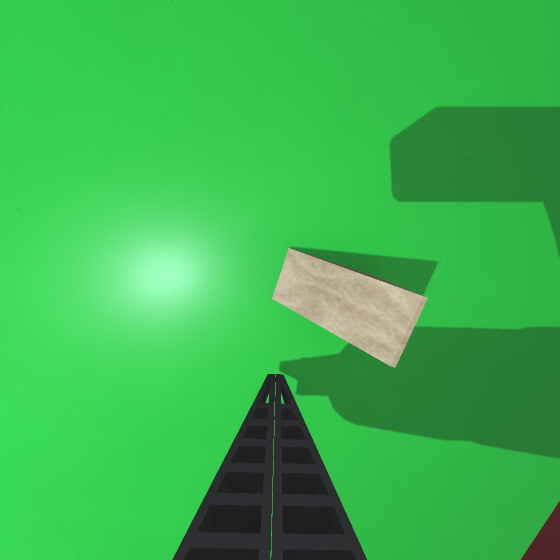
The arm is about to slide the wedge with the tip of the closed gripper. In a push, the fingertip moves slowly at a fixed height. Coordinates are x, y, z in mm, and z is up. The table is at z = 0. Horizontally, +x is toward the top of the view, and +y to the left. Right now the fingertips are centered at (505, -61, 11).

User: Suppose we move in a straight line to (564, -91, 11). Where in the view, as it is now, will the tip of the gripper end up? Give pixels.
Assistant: (334, 275)

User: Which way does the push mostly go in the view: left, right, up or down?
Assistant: up

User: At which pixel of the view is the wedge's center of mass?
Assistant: (343, 298)

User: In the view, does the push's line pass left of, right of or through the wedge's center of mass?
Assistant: Left of it

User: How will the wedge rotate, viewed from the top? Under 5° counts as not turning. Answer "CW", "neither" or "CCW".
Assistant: CW

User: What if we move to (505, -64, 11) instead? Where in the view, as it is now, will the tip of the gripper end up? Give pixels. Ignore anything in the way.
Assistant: (280, 378)

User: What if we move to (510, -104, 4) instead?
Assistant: (349, 363)

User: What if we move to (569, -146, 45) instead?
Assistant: (513, 278)

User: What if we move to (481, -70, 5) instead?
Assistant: (291, 408)
